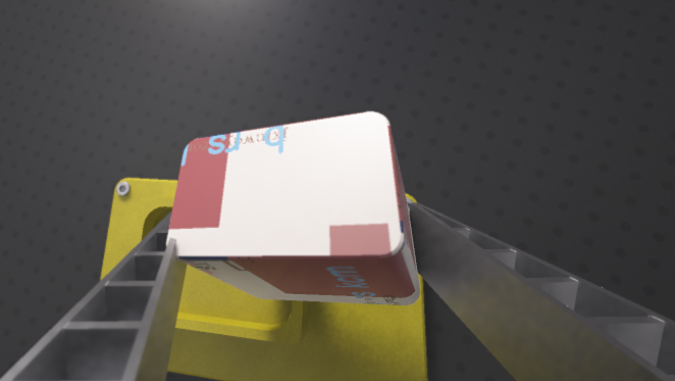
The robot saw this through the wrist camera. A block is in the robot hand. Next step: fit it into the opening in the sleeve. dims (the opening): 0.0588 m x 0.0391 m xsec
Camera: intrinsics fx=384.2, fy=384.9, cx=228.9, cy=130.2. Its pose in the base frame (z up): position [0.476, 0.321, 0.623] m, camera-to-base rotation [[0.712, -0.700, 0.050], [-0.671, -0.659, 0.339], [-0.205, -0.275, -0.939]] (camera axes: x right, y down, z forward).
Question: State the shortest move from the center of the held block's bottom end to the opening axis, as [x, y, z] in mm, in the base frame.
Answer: [-33.5, 23.9, 0.0]
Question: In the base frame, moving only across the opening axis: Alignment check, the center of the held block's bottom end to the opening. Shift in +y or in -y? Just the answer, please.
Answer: +y
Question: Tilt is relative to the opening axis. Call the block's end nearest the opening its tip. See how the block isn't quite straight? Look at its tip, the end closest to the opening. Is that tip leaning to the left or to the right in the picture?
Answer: Right
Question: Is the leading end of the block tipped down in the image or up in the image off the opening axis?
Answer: down
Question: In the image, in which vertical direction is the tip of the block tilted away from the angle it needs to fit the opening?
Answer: Down
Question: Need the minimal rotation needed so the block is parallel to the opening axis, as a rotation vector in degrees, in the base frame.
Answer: [22, -1, 0]
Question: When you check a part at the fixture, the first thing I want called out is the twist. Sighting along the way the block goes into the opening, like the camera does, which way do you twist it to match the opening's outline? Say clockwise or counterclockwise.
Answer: clockwise
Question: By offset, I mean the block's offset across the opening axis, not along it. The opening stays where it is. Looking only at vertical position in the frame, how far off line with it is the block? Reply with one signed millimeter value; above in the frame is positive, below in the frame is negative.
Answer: +6 mm
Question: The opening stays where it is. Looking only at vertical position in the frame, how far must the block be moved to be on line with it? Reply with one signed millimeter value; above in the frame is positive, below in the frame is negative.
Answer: -6 mm
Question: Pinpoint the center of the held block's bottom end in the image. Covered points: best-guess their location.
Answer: (326, 249)
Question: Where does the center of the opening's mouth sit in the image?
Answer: (212, 264)
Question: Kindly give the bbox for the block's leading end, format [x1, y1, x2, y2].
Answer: [250, 198, 420, 304]
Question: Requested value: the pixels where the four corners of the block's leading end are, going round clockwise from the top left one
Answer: (257, 208), (405, 198), (420, 304), (250, 297)
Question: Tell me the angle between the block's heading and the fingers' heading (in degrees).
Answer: 49
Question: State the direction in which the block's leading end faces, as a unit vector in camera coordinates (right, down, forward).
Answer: [0.43, 0.51, 0.75]
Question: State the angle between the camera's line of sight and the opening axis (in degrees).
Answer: 14
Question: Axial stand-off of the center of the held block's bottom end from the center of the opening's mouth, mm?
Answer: Unclear when looking along the axis: probably 10 to 26 mm. A look from the side would help.
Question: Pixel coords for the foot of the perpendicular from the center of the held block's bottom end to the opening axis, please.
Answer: (202, 266)
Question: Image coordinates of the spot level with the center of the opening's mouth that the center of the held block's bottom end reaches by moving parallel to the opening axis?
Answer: (325, 248)
